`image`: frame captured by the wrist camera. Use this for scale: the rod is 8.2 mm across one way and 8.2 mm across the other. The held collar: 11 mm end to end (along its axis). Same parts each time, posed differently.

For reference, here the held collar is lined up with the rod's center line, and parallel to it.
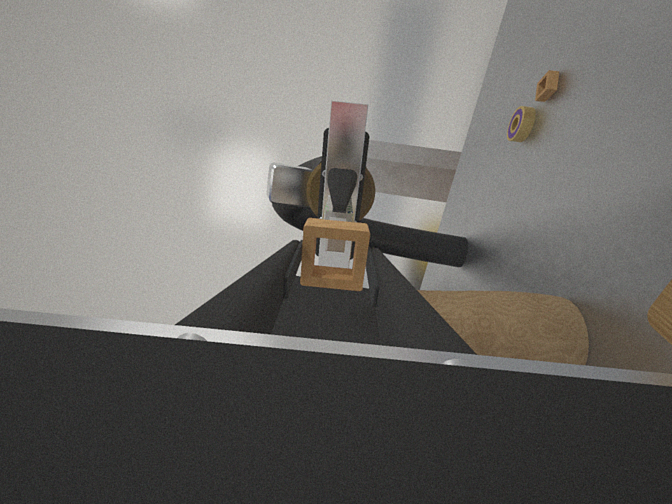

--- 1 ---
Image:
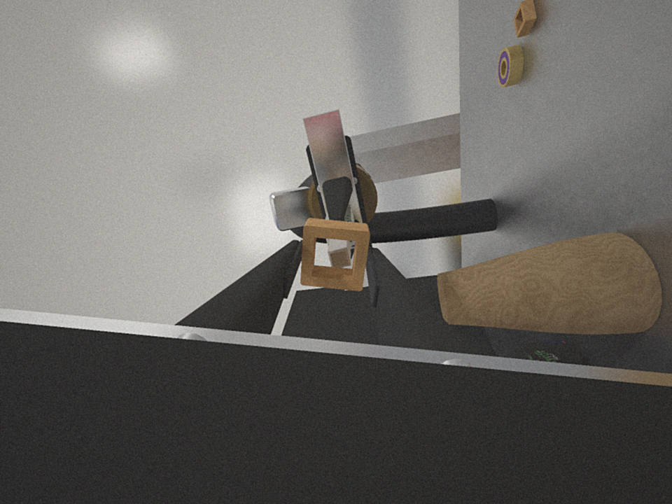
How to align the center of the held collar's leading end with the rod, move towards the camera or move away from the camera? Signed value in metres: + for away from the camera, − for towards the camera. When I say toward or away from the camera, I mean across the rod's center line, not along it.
0.0055
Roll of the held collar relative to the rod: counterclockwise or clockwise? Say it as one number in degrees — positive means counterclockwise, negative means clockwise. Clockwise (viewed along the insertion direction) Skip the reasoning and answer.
-18
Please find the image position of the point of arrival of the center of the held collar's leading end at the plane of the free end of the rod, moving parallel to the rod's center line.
(335, 246)
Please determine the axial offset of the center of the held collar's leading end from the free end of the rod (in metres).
0.0030

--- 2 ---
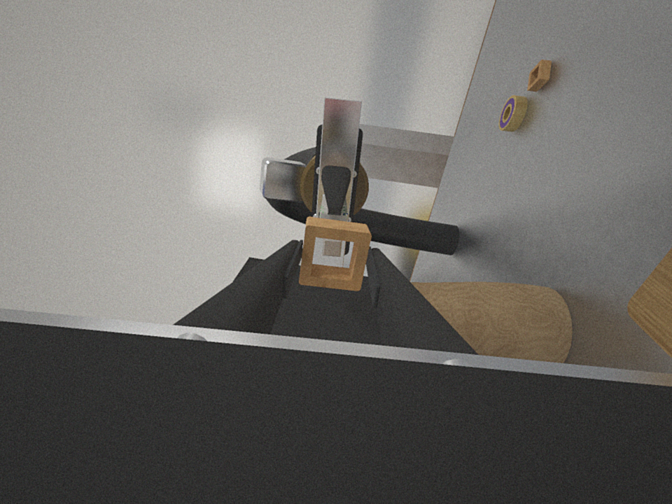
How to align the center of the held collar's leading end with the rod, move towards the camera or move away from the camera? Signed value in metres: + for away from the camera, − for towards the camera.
0.0037
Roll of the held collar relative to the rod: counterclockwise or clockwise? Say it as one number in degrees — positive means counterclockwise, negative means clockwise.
-3
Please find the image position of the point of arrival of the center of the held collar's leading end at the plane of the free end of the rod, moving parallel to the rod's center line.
(333, 240)
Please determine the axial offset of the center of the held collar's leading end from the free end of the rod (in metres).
0.0090

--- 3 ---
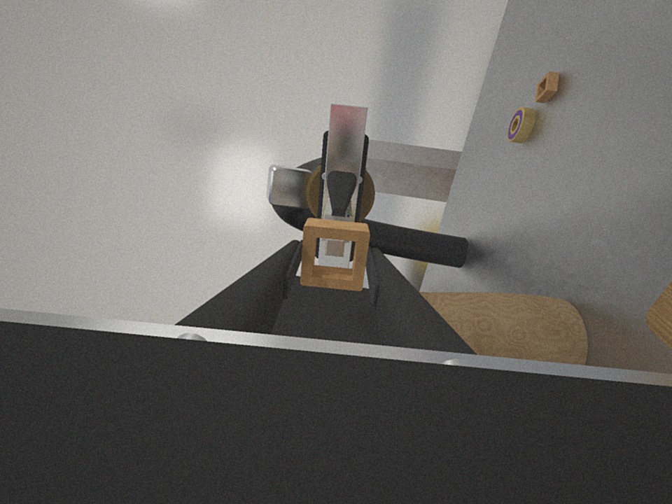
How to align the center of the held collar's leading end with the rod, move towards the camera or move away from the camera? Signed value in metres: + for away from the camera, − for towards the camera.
0.0020
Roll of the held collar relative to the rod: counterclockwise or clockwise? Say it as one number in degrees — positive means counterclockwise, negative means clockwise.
0
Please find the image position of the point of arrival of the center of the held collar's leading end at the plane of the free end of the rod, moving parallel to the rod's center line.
(335, 243)
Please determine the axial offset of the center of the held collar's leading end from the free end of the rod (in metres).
0.0069

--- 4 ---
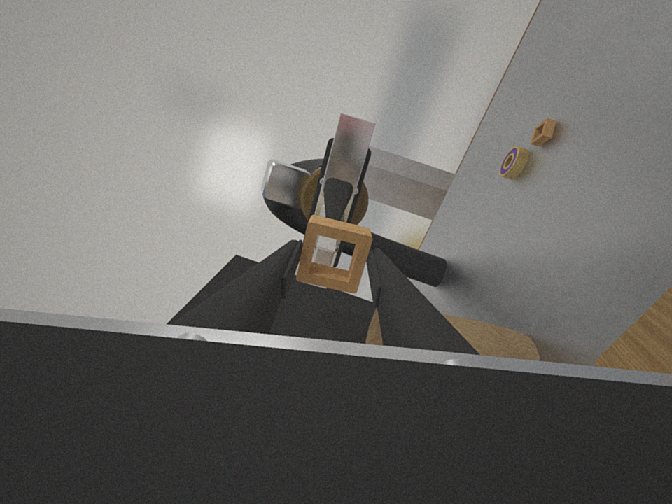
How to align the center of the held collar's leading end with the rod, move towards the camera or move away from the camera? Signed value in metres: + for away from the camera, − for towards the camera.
0.0077
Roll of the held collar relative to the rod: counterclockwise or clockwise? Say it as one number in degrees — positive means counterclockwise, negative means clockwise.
2
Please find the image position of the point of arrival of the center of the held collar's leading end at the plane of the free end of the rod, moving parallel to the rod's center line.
(335, 242)
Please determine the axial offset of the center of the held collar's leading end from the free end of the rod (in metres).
0.0084

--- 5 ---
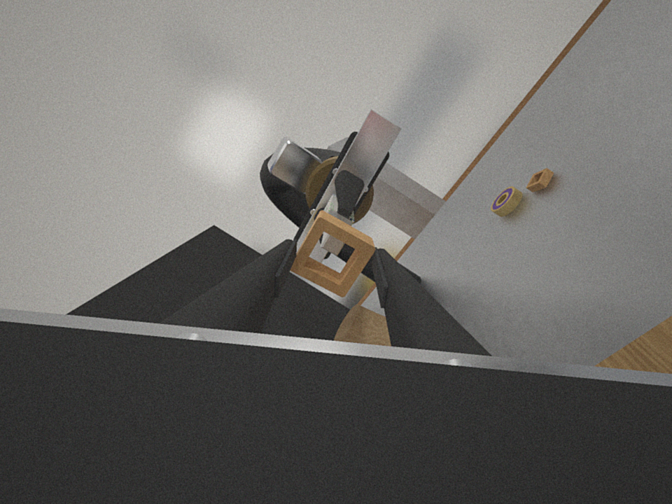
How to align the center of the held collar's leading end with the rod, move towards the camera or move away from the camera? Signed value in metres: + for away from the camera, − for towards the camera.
0.0016
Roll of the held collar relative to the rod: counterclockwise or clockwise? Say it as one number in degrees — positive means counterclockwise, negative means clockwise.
0
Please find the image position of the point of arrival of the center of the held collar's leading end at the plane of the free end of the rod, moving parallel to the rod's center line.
(333, 241)
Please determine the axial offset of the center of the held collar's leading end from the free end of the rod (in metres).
0.0098

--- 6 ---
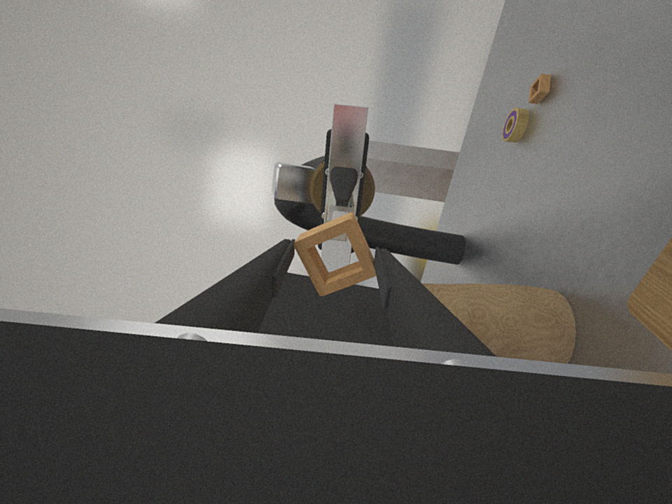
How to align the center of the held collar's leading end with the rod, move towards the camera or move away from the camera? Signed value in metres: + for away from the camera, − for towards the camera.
0.0000
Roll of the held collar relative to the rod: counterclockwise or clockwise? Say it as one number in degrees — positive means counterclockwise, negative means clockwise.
30
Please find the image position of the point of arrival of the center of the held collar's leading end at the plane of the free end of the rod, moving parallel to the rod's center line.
(338, 232)
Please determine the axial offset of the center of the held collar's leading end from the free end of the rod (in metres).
0.0224

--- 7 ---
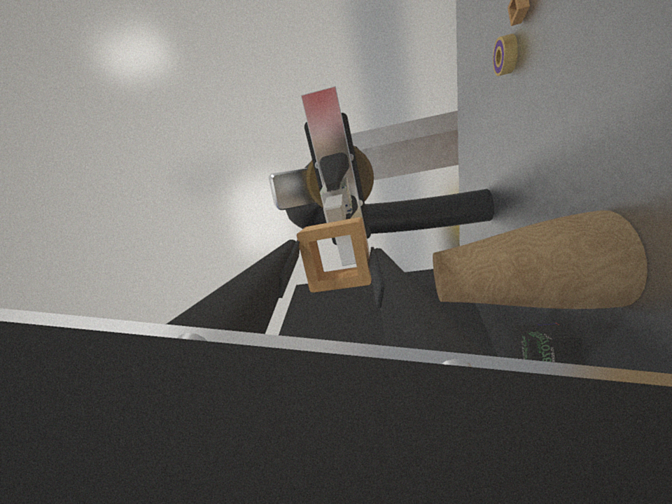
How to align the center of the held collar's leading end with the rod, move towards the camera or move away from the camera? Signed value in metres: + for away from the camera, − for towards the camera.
-0.0097
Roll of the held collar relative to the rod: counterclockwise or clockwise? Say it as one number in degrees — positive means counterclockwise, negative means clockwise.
-1
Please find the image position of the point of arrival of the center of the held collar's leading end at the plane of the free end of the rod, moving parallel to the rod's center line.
(339, 237)
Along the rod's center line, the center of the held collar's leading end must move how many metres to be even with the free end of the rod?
Can't tell exactly from nearly end-on: about 0.0110 to 0.0250 m. A side view would settle it.
